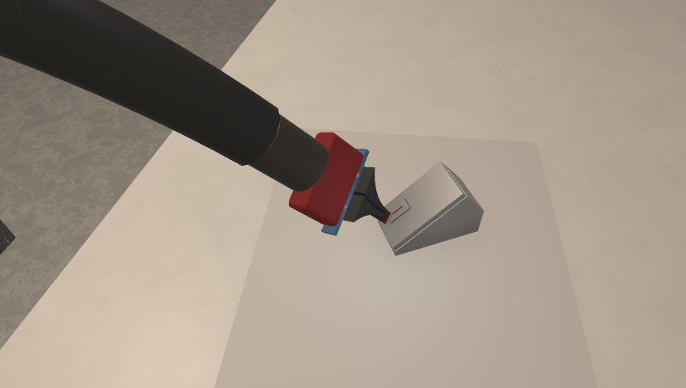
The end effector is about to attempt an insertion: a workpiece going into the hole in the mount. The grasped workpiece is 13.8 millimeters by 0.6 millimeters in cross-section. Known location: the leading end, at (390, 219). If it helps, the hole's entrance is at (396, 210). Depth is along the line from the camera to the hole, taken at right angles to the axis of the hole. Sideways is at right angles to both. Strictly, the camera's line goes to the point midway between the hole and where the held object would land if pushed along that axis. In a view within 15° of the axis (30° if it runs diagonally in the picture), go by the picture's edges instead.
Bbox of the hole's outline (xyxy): [391, 205, 402, 215]
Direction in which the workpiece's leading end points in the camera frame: [0.64, 0.40, 0.65]
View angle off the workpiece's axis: 43°
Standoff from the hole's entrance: 2.5 mm
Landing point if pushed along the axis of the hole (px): (391, 220)
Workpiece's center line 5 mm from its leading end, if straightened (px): (387, 218)
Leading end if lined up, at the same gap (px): (395, 209)
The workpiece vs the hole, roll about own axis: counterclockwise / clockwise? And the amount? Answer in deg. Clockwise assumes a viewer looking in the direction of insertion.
32° counterclockwise
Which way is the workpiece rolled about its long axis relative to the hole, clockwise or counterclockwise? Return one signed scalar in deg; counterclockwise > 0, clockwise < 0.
32
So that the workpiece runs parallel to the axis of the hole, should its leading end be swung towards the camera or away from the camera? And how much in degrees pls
Hard to tell from this view: probably between 5° towards and 25° away. I'd look again from closer, or from another side.
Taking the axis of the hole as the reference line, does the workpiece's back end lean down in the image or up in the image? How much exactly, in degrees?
Hard to tell from this view: probably between 7° up and 23° down. I'd look again from closer, or from another side.
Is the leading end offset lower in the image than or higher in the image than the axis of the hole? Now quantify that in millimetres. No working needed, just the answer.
12.8 mm lower
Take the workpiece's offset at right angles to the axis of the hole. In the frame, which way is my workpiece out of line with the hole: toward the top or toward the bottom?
bottom
